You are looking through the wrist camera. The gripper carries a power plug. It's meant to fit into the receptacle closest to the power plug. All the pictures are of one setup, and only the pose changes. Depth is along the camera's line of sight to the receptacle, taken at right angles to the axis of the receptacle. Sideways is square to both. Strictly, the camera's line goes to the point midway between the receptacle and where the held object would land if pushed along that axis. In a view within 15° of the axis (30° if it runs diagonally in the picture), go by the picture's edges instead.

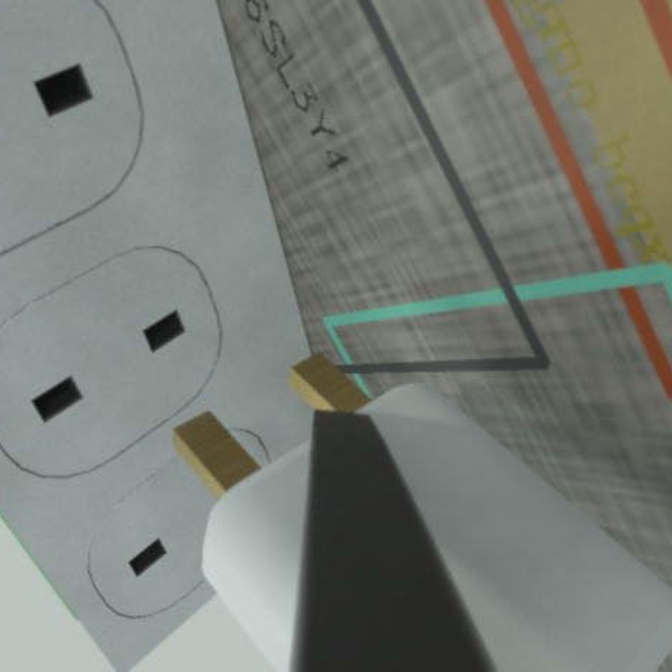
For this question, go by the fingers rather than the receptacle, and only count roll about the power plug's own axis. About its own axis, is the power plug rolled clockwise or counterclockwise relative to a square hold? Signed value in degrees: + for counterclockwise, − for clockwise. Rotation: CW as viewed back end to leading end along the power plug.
15

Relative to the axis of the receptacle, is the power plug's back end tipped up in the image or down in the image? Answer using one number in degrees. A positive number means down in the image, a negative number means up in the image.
10

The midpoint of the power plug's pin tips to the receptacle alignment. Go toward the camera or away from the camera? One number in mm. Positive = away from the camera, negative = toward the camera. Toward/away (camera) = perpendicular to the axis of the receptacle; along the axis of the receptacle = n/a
-4
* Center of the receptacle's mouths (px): (113,363)

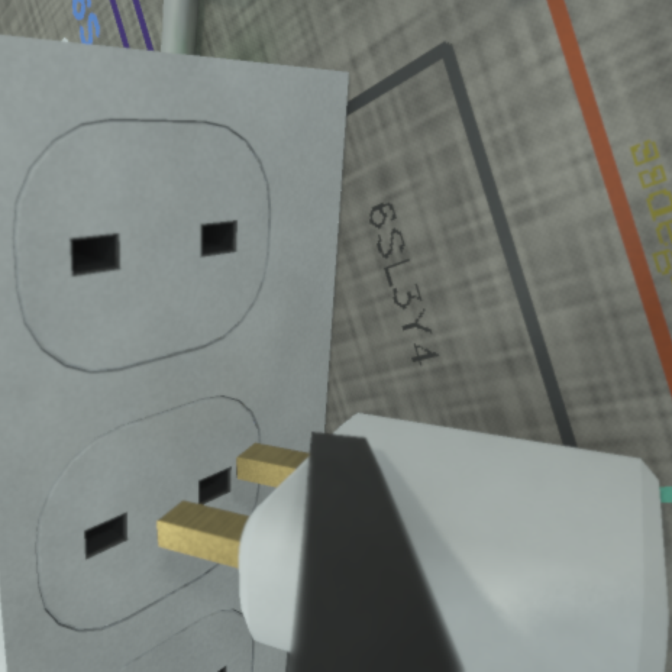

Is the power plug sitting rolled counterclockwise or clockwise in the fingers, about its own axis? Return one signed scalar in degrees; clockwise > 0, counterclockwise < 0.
2

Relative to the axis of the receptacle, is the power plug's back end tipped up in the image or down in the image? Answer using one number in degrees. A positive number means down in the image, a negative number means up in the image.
-16

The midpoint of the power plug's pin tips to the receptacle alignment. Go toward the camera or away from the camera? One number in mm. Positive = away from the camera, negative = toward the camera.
5
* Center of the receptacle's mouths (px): (164,509)

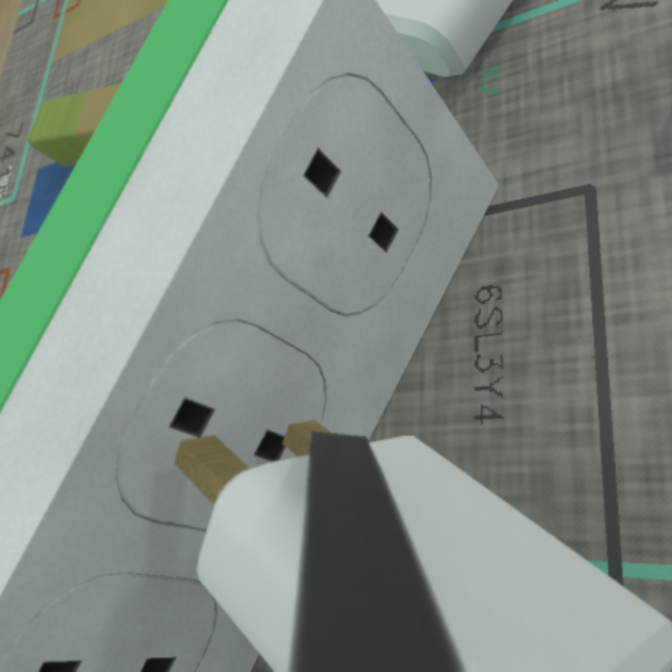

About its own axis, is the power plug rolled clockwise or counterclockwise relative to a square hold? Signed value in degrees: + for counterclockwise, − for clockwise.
-9

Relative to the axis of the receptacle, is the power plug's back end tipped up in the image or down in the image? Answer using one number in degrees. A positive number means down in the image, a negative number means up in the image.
7

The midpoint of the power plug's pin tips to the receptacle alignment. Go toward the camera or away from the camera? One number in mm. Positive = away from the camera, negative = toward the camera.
4
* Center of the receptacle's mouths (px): (235,433)

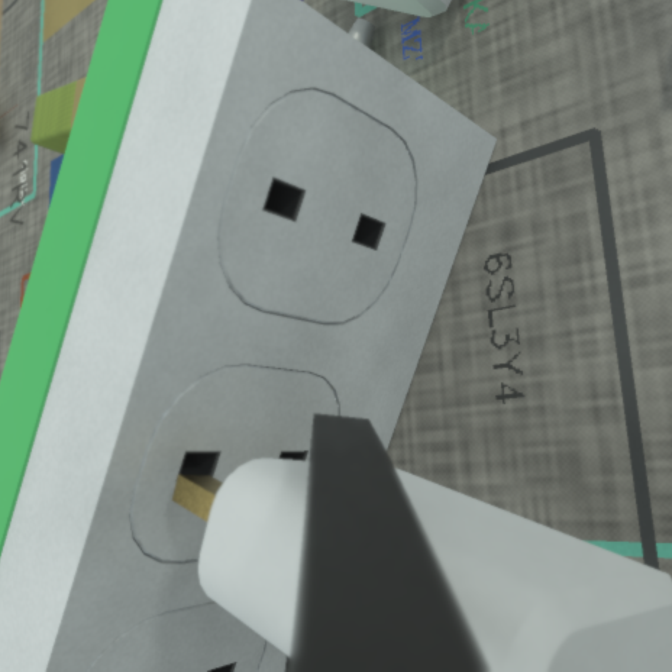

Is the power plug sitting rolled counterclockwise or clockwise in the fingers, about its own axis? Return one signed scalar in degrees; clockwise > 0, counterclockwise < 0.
20

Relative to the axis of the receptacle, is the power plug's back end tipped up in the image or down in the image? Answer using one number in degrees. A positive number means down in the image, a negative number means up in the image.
-6

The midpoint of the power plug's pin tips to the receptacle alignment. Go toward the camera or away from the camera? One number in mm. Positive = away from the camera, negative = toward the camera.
2
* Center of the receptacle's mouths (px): (247,465)

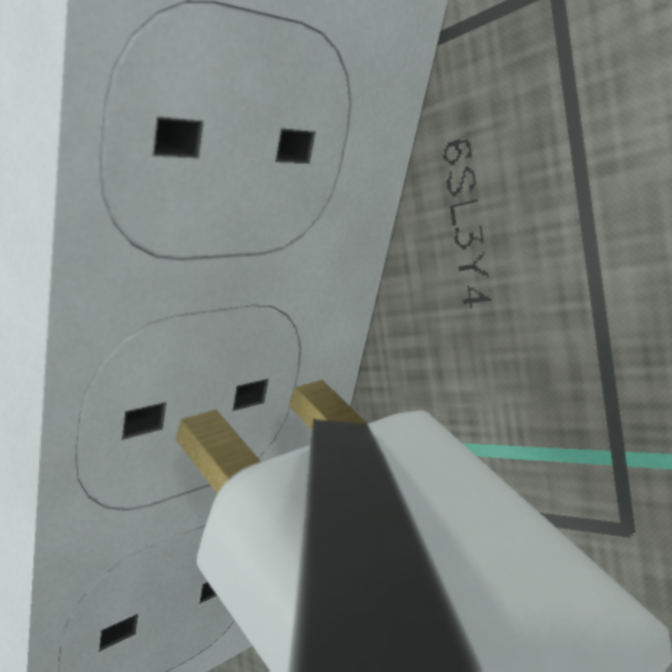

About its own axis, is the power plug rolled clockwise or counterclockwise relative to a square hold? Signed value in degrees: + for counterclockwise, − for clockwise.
0

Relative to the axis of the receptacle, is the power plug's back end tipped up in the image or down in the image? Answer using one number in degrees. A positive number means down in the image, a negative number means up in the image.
9
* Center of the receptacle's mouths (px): (201,406)

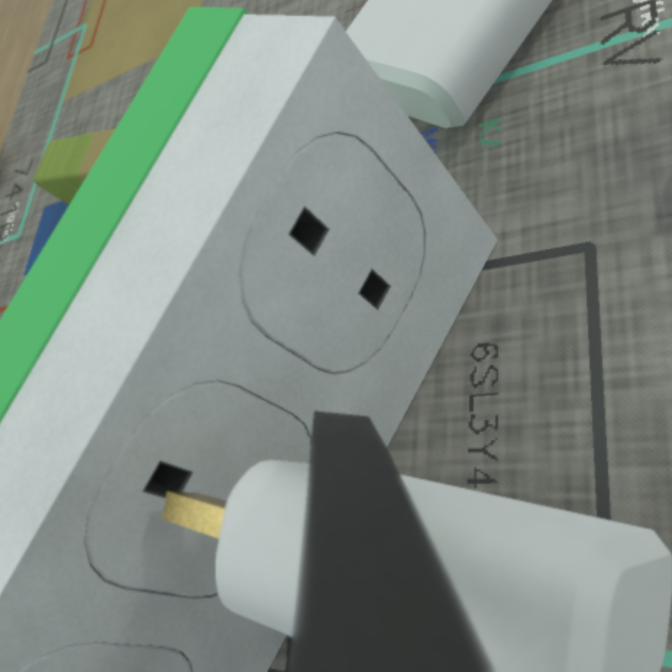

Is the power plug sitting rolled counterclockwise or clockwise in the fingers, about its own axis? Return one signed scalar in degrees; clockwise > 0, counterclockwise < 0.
24

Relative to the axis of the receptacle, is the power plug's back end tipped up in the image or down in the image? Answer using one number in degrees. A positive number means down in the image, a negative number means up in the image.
-16

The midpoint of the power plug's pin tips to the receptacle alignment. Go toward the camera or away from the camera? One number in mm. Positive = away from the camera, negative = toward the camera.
0
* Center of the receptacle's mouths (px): (214,496)

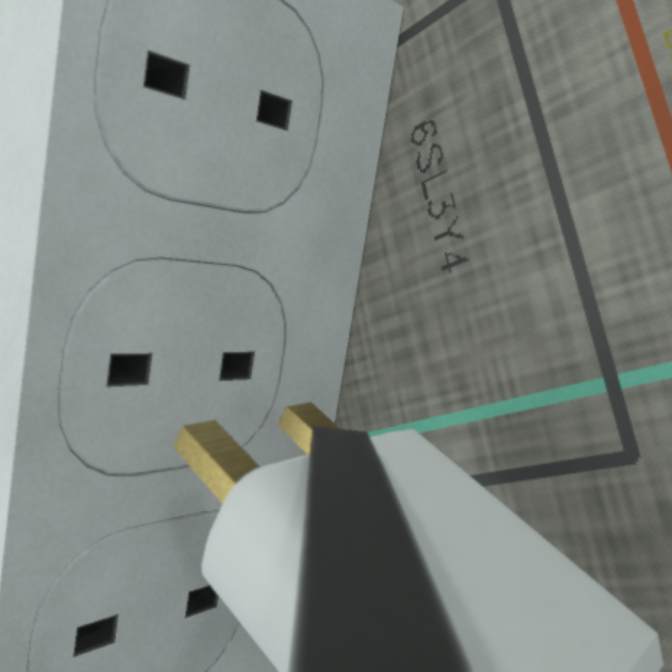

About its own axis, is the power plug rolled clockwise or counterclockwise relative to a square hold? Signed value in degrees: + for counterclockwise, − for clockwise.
-9

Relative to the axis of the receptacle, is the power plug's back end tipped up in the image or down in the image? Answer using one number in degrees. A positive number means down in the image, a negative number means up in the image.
18

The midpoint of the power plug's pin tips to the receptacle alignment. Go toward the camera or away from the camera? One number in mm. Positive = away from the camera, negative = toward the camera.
-5
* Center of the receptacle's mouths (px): (187,367)

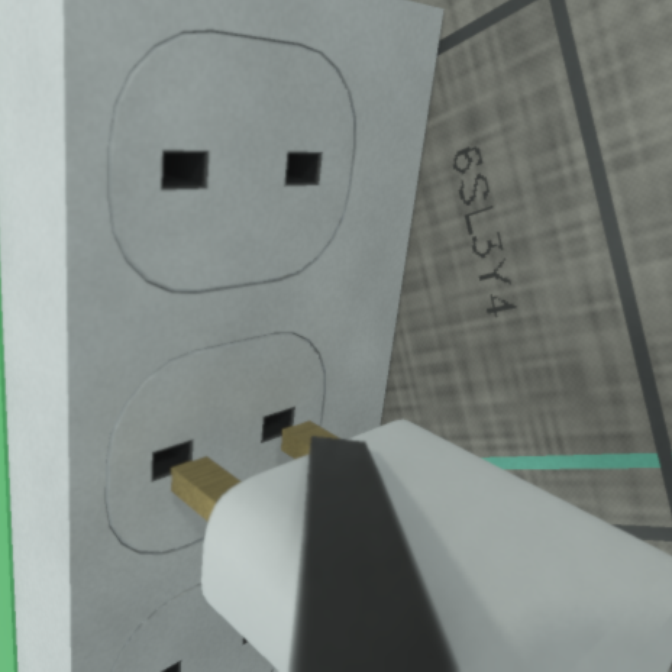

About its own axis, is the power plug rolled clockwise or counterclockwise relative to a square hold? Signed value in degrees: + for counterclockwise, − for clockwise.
0

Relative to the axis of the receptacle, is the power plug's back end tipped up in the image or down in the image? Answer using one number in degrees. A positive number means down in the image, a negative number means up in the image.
0

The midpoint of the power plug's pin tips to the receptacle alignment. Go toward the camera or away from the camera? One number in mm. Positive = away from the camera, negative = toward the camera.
0
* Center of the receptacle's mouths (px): (228,441)
